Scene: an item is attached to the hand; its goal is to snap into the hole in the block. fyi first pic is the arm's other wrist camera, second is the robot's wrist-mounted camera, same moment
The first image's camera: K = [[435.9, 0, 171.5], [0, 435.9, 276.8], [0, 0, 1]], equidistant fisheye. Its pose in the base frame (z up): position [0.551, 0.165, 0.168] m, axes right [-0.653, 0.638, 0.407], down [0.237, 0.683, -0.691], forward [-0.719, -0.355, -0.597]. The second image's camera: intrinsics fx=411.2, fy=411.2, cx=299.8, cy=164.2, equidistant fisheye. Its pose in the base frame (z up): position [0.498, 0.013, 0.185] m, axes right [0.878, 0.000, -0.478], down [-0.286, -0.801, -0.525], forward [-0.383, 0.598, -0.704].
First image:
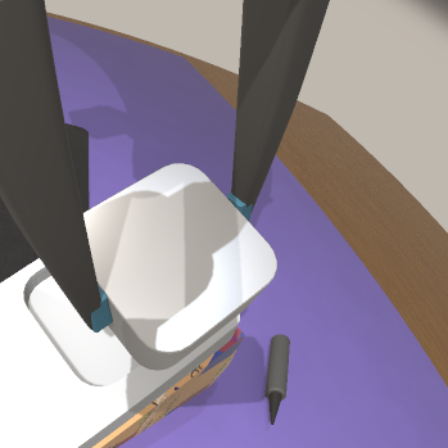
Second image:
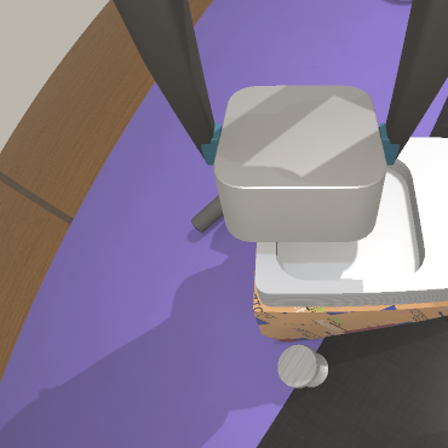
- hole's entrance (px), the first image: (110, 298)
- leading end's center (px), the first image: (164, 280)
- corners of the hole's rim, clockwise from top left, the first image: (13, 287), (125, 216), (213, 309), (93, 399)
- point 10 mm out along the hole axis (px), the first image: (108, 286)
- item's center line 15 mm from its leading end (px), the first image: (169, 265)
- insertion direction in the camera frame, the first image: [-0.05, 0.49, 0.87]
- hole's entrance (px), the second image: (349, 212)
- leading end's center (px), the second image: (300, 185)
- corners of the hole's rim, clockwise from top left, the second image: (279, 155), (408, 155), (428, 276), (275, 280)
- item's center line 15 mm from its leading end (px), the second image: (300, 157)
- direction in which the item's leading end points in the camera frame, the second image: [0.01, 0.72, 0.70]
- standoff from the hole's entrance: 5.7 mm
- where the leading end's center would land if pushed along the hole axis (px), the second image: (300, 192)
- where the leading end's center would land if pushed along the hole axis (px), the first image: (163, 287)
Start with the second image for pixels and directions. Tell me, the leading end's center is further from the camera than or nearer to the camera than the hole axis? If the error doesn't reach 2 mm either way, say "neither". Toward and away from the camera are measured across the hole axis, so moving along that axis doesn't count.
further
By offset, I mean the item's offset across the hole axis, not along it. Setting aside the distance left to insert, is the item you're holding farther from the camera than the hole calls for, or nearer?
Farther
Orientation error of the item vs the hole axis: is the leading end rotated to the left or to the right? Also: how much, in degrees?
right, 1 degree
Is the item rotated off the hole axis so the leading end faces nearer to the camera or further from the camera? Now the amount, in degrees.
nearer, 9 degrees
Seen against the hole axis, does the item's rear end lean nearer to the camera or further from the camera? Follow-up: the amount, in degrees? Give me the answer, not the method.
further, 9 degrees
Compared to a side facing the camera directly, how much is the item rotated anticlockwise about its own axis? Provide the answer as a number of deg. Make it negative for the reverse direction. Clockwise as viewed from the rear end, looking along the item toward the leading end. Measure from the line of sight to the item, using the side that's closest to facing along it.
0
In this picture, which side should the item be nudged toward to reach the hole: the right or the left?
It should be nudged toward the right.
